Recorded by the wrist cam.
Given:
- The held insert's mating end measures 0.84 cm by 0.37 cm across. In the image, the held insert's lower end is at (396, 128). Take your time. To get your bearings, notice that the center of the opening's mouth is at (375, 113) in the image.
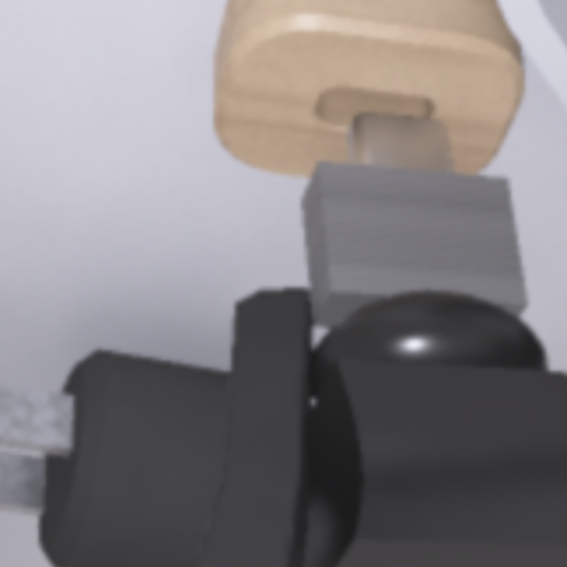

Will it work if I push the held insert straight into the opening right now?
No. Tilt the held insert's tail end 3 deg left and 5 deg towards the camera, pivoting on its tip. Twist it 2 deg counterclockwise, as seen from its tail end. Move the held insert 1.7 mm left and 1.2 mm towards the camera. Then push it straight in.

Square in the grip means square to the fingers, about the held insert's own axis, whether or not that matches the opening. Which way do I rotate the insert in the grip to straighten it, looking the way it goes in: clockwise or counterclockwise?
counterclockwise

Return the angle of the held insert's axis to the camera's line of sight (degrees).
54

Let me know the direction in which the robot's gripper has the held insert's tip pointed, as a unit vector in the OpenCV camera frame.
[-0.09, -0.89, 0.45]

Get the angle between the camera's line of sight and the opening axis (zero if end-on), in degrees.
48

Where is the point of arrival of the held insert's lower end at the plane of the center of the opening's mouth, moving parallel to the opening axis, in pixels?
(396, 121)

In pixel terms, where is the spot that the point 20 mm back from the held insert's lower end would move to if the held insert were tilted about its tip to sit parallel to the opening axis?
(409, 325)

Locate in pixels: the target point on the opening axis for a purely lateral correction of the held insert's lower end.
(375, 119)
